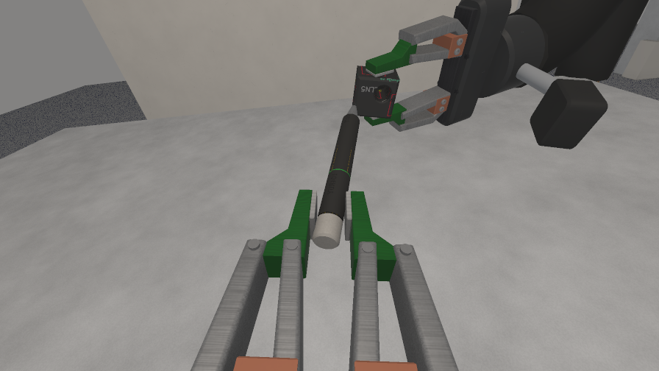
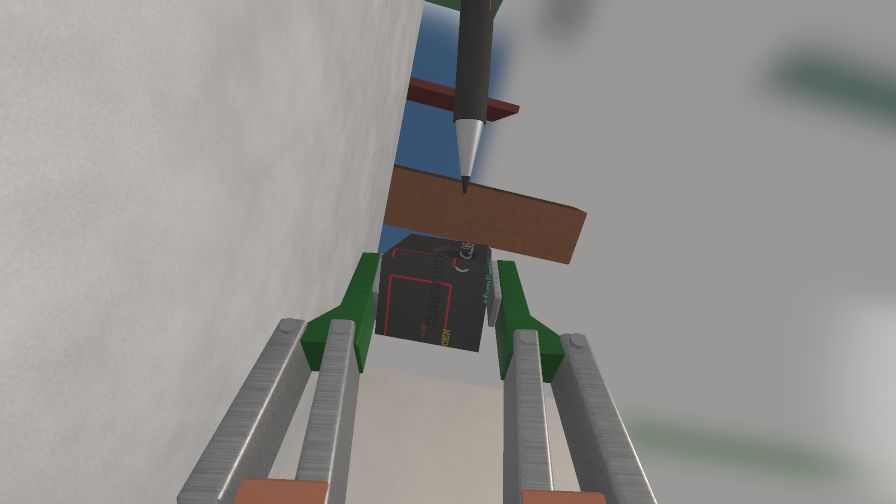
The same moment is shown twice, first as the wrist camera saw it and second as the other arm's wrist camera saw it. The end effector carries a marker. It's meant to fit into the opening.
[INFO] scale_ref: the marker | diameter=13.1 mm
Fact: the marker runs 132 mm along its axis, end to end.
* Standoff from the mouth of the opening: 19.0 mm
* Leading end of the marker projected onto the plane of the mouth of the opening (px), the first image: (354, 93)
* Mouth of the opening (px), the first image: (382, 94)
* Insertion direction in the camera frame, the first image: [0.06, -0.67, 0.74]
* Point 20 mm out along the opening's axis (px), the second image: (464, 195)
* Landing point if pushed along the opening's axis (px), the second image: (458, 239)
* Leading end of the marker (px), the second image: (464, 193)
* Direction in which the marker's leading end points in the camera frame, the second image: [-0.06, 0.99, 0.11]
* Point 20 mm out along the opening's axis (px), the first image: (385, 104)
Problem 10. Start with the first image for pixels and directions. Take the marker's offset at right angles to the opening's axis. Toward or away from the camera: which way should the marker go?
Away from the camera
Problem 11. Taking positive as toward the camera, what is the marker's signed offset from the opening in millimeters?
+5.7 mm
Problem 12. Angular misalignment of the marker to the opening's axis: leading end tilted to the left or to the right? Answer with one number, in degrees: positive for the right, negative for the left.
7
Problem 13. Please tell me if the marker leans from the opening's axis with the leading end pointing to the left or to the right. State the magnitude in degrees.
Right, 7°
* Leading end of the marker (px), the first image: (354, 103)
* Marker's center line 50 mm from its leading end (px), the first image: (347, 139)
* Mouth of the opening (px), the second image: (456, 252)
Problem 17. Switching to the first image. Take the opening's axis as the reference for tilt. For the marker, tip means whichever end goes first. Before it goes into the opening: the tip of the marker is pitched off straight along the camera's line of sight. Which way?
Toward the lens
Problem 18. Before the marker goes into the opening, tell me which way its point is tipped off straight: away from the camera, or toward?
Toward
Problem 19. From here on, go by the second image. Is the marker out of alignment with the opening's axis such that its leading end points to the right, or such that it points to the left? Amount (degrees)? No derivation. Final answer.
Right, 4°
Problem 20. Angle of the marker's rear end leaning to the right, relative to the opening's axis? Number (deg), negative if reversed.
-4
